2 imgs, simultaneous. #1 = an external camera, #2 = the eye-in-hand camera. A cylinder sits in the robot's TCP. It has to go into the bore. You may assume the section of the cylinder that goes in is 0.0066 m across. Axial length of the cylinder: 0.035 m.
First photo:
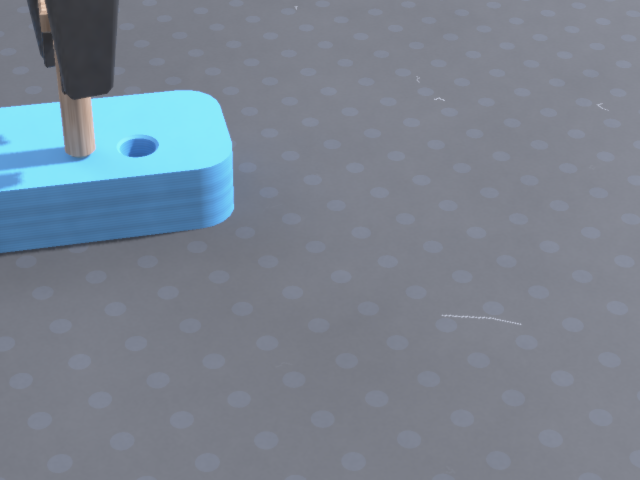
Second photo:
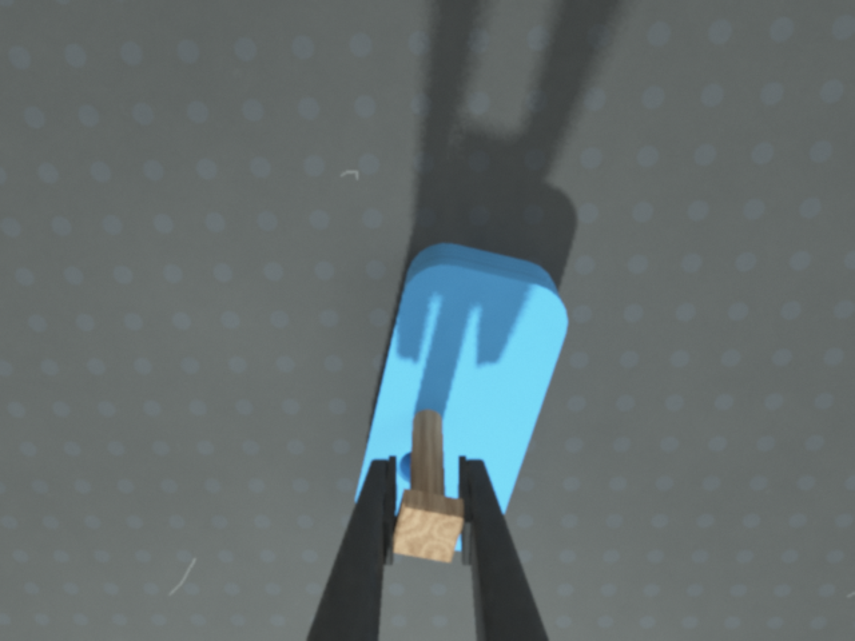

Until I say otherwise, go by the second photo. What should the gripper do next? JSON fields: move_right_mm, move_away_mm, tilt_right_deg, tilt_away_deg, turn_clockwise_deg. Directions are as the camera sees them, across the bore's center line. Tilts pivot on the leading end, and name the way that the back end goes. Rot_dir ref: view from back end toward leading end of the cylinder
{"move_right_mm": -1.4, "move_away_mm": 12.3, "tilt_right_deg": -2, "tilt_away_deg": -1, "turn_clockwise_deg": 0}
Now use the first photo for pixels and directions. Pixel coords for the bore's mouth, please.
[137, 145]
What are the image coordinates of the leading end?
[80, 152]
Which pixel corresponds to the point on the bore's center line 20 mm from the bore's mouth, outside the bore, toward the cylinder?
[130, 65]
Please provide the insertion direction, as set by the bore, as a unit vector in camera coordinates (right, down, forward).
[-0.02, 0.79, 0.61]
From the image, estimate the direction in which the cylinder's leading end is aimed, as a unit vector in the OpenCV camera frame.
[-0.03, 0.82, 0.57]
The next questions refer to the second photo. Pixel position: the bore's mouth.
[416, 467]
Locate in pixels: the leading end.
[427, 420]
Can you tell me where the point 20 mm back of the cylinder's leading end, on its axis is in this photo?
[427, 478]
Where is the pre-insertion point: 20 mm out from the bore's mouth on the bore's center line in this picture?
[411, 527]
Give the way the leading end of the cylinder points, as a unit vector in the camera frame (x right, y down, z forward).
[0.00, -0.40, 0.92]
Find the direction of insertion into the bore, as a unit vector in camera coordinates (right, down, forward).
[0.04, -0.37, 0.93]
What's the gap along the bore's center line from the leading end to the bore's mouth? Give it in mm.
0.3 mm
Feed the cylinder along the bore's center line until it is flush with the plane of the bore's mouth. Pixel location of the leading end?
[427, 419]
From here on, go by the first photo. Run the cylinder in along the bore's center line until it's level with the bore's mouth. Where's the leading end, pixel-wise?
[80, 153]
